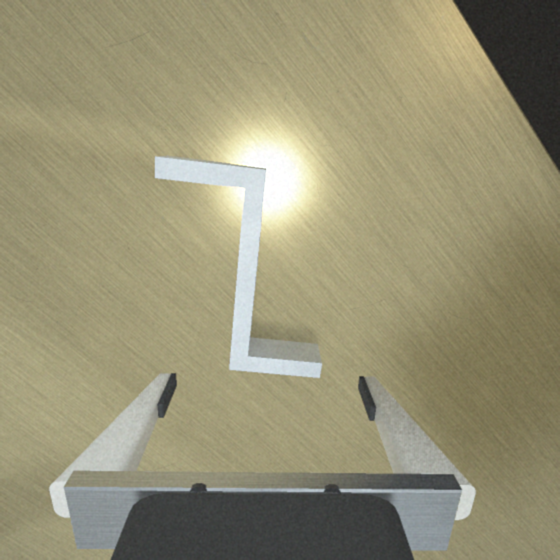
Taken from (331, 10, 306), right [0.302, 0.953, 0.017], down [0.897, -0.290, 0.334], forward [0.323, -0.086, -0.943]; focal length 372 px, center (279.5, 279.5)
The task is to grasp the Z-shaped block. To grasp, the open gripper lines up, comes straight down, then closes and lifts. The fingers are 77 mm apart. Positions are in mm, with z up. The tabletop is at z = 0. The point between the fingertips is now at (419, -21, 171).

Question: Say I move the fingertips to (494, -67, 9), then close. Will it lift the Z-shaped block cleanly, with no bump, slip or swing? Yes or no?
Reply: No
